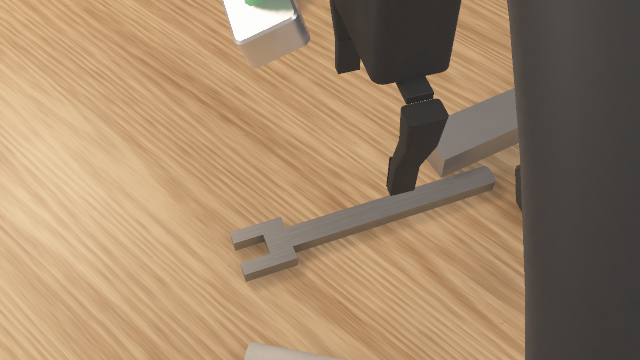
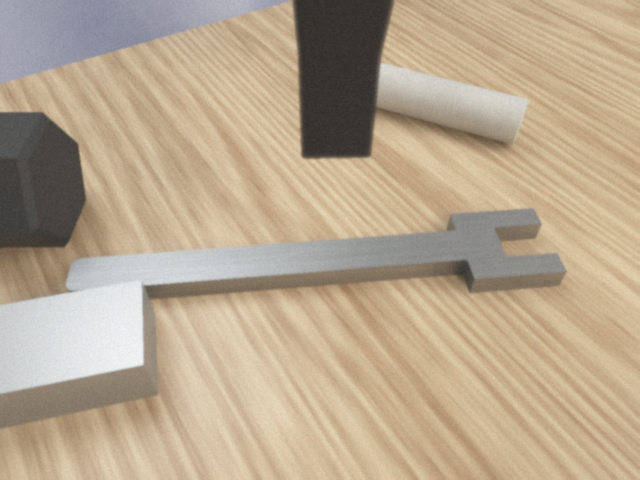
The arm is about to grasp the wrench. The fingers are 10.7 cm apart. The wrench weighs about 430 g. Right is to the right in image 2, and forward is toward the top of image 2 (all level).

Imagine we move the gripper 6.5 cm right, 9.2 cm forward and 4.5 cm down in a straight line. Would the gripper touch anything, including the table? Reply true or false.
false
